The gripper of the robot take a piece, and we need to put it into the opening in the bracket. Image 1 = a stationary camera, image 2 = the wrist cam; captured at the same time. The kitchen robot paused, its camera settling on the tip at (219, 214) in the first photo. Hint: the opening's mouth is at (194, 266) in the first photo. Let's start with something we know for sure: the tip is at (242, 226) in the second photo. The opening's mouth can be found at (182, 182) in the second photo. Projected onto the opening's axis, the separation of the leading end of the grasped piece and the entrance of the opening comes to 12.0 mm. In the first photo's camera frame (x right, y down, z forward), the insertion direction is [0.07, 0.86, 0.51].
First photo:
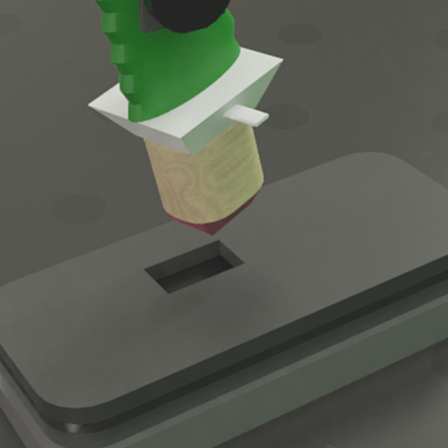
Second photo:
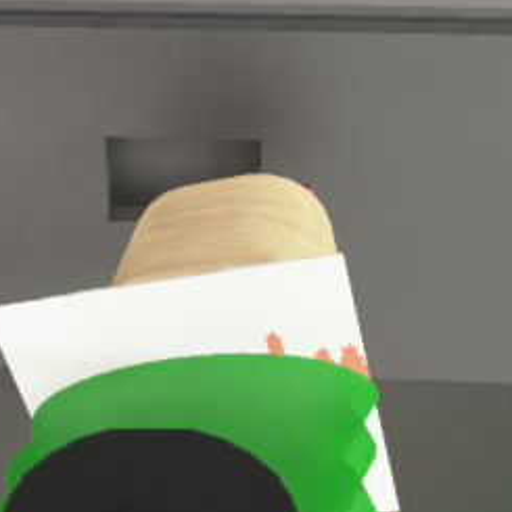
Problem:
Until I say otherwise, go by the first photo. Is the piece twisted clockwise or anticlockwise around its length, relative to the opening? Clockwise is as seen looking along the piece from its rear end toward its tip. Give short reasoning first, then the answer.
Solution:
Across its tip, its midline runs from (200, 230) to (238, 199)
Matched to the opening, that would run from (195, 227) to (243, 202)
So it's rolled about 17° anticlockwise
Answer: Anticlockwise
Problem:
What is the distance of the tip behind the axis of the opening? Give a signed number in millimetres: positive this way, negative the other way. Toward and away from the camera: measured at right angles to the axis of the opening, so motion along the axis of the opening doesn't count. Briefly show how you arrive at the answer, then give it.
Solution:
The first photo: tip at (219, 214), opening at (194, 266)
The second photo: tip at (242, 226), opening at (182, 182)
Let g be the gap along the axis, d the offset away from the first photo's camera, and s the offset to the right in the first photo
s ≈ 7.4 mm
In the first photo it looks 11.7 mm out along the axis: 0.82 g + 0.57 d - 0.01 s = 11.7
In the second photo it looks 5.2 mm out along the axis: 0.43 g - 0.82 d + 0.37 s = 5.2
Solving: g = 12.1 mm, d = 3.3 mm
Answer: 3.3
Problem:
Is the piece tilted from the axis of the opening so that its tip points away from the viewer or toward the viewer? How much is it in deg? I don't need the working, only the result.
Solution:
Away, 4°
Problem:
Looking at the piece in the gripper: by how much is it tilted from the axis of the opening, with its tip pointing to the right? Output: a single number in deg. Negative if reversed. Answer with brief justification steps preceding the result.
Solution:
Tip at (219, 214)
50 mm back along its center line: (174, 36)
If it were straight, that would be at (201, 25)
The difference has a component of 28.2 px to the left
At about 4.53 px/mm, that's 28.2 / 4.53 = 6.2 mm
Its rear end leans asin(6.2 / 50) = 7° that way, so its tip points to the right
Answer: 7
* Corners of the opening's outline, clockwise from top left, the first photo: (143, 269), (218, 239), (245, 263), (168, 294)
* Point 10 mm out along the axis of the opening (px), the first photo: (190, 232)
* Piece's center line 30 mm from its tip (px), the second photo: (207, 362)
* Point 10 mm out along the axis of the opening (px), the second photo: (180, 215)
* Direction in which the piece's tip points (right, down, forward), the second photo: [0.20, -0.54, 0.82]
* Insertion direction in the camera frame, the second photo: [0.06, -0.54, 0.84]
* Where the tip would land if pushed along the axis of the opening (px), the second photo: (240, 185)
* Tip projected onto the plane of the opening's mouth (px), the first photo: (223, 255)
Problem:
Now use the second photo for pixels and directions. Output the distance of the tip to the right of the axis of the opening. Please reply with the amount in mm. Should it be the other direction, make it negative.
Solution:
8.0
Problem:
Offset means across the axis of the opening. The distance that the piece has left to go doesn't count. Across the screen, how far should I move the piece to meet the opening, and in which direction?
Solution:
8.0 mm to the left
